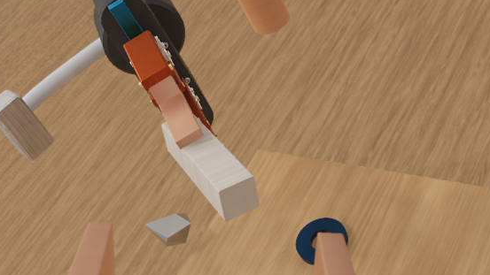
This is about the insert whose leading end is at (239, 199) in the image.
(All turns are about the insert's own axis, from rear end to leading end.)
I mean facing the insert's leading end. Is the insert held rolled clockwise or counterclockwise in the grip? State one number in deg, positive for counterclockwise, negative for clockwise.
-17.4
